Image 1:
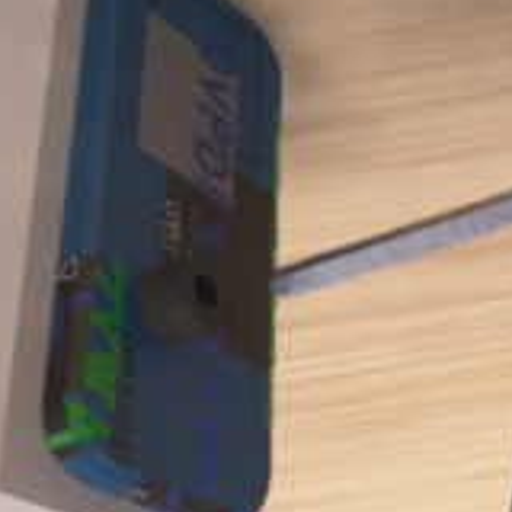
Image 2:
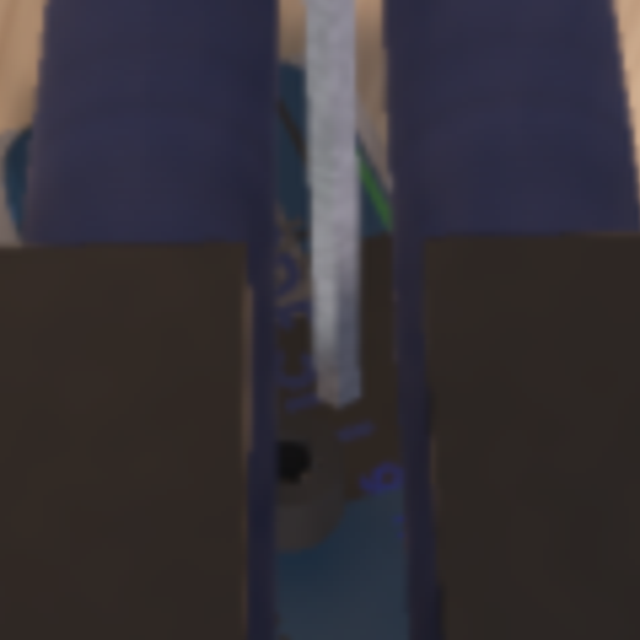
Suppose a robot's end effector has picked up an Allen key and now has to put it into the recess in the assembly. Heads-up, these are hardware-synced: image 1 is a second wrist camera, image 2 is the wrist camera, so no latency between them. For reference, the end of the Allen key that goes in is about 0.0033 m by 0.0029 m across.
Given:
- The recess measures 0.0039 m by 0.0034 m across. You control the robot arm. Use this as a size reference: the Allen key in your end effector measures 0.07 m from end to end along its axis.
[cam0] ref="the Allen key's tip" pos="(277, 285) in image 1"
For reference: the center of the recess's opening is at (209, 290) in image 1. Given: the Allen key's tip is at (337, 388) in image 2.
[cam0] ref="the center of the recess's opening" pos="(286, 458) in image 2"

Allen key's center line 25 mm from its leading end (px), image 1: (499, 211)
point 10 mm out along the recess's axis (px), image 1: (298, 260)
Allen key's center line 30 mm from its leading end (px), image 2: (331, 81)
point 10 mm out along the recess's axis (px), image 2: (284, 363)
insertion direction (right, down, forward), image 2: [0.00, 0.78, 0.62]
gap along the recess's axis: 4.7 mm
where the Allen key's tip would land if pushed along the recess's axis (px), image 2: (337, 432)
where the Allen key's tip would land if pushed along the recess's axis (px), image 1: (236, 299)
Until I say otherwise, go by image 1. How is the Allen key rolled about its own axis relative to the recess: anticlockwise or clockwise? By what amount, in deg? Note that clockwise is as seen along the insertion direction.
Unclear from this view: probably between 41 deg clockwise and 12 deg clockwise. A closer look or another angle would help.
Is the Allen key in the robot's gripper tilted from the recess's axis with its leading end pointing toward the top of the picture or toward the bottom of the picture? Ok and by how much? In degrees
0 deg
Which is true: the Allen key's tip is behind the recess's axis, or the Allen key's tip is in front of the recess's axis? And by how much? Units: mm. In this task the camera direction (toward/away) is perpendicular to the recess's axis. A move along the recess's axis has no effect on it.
behind, 3.7 mm
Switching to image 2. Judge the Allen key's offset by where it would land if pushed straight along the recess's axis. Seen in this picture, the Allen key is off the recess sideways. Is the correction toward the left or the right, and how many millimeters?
Toward the left, 3.6 mm
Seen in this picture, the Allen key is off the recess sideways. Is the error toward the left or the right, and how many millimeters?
Toward the right, 3.6 mm
